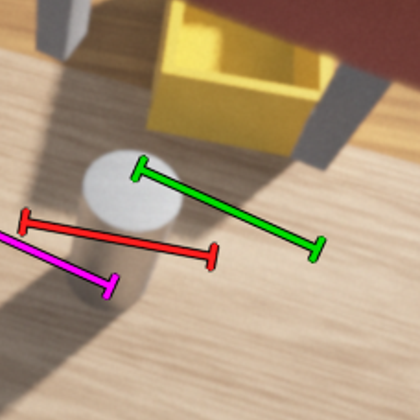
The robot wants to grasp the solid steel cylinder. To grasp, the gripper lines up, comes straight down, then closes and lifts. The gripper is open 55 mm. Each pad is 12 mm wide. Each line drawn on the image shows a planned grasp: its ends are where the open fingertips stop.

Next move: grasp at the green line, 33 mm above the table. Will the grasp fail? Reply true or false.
true
